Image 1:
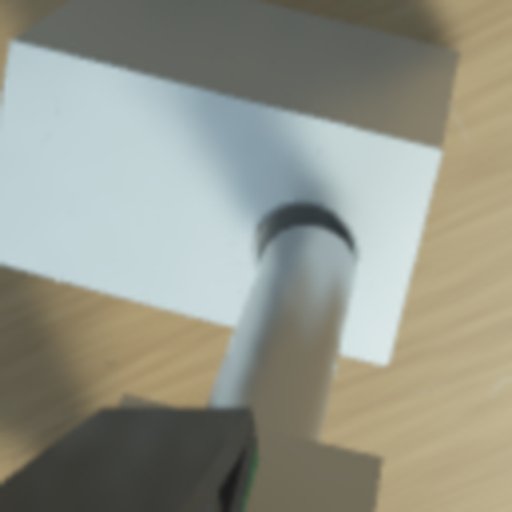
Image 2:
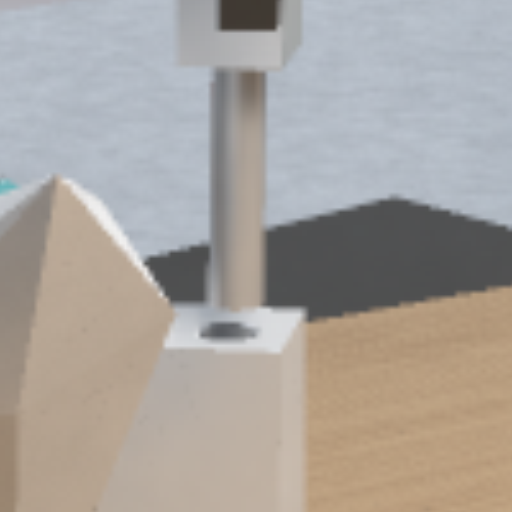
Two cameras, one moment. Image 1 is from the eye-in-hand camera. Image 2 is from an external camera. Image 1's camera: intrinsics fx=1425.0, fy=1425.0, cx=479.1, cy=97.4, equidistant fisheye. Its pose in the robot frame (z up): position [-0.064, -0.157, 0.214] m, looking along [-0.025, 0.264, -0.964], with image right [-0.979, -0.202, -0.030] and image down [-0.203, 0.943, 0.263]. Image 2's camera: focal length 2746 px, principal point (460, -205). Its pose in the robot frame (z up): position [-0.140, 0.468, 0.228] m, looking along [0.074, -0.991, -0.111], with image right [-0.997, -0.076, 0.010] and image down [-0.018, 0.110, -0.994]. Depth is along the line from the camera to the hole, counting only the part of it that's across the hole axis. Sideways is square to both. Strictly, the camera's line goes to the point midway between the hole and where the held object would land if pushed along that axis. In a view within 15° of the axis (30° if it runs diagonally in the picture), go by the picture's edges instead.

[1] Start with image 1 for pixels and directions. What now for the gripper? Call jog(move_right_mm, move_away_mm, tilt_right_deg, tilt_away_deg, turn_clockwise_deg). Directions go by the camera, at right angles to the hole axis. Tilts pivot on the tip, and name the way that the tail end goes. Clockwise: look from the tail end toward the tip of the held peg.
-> jog(-1.3, 0.7, -2, -2, 0)

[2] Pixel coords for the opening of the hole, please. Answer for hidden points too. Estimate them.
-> (304, 252)

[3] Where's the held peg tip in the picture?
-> (308, 270)

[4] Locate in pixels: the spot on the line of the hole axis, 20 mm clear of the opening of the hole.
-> (278, 318)

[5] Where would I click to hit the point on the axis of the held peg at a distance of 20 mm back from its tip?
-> (285, 349)

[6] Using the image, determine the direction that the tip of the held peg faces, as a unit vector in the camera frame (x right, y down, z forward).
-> [0.02, -0.31, 0.95]

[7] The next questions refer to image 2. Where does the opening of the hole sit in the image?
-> (228, 331)

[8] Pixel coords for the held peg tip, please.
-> (235, 301)

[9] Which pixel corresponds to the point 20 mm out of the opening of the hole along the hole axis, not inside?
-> (228, 238)

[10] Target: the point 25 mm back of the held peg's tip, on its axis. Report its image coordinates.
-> (237, 186)

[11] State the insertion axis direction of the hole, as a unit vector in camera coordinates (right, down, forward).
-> [-0.01, 0.99, 0.11]

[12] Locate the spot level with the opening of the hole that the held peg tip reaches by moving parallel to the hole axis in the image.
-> (235, 330)

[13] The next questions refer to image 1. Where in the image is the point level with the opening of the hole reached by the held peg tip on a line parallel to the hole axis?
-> (316, 251)

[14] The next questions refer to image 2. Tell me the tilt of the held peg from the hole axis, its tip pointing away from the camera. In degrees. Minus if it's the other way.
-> +3

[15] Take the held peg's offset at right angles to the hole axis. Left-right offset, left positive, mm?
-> -1.4 mm
